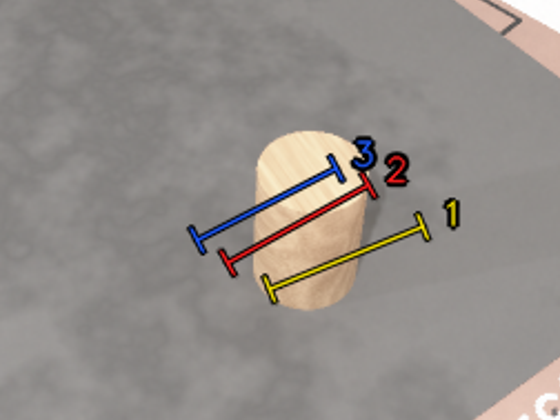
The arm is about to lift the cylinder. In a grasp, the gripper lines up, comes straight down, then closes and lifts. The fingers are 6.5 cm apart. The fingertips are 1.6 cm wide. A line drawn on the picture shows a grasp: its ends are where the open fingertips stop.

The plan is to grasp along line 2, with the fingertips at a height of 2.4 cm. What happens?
It's held firmly, and lifts cleanly.
